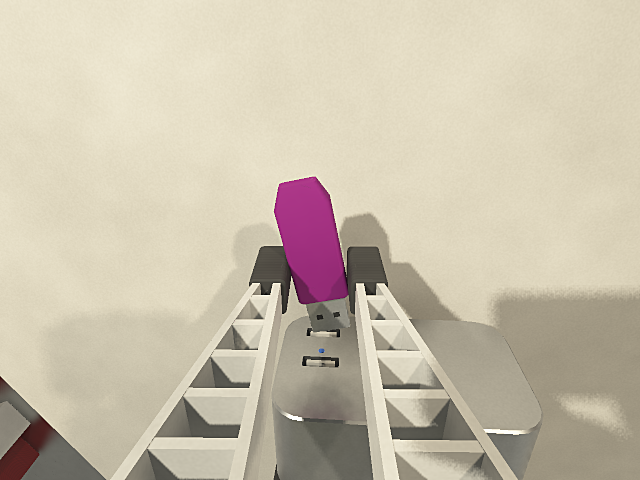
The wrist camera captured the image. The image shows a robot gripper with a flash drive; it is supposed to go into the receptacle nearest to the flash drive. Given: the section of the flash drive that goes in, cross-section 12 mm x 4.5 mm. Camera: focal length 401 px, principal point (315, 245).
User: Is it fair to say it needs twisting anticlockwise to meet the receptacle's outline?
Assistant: No

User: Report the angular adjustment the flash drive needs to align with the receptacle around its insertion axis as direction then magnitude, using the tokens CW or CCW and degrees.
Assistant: CW 4

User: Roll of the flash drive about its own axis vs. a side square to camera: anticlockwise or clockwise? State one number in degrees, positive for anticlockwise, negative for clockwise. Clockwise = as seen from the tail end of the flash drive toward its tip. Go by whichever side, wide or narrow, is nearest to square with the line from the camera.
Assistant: -7

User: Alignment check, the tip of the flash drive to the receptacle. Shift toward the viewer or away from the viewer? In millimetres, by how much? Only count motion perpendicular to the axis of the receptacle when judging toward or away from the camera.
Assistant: 0 mm

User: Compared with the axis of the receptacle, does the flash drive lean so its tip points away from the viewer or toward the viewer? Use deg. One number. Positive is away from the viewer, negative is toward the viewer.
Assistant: 0

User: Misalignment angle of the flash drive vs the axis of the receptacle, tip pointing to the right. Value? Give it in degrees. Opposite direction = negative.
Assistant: 11

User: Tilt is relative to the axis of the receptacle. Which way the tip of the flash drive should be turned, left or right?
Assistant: It should be turned to the left.

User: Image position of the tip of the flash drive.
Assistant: (331, 325)

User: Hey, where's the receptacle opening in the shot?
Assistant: (320, 361)

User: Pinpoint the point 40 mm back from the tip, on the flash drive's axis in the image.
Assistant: (304, 211)

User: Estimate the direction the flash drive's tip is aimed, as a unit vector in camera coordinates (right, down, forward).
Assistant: [0.21, 0.88, 0.44]

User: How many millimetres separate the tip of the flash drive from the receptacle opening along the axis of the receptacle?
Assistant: 15 mm

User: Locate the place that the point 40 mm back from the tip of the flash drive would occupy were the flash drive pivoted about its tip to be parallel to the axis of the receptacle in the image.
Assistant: (333, 208)

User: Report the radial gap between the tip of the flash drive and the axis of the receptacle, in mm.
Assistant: 4 mm
